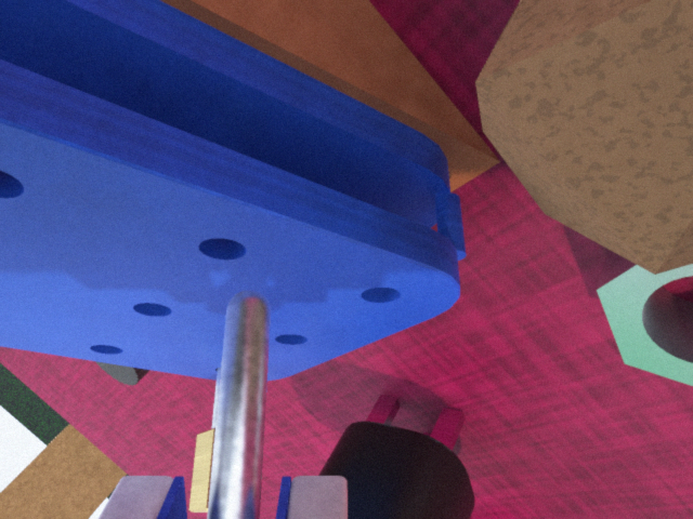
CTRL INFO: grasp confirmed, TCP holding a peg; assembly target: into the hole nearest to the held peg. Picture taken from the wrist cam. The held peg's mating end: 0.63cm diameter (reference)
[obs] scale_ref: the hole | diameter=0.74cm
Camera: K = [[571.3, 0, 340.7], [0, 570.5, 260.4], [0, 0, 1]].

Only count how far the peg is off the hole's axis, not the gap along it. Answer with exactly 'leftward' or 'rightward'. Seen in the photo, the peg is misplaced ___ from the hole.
rightward
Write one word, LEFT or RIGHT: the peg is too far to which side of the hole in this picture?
RIGHT
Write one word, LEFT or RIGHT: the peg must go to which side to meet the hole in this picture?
LEFT
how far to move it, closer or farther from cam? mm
farther, 4.2 mm
